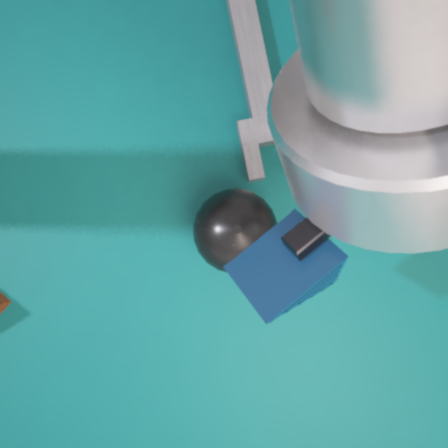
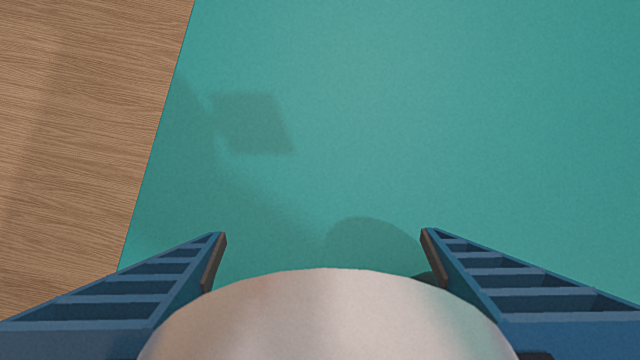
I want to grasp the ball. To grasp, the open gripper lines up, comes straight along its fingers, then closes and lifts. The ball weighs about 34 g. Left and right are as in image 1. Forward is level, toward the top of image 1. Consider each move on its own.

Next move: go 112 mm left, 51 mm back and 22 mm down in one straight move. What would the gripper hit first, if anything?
Nothing

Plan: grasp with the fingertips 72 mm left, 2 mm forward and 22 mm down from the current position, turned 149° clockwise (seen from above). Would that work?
No
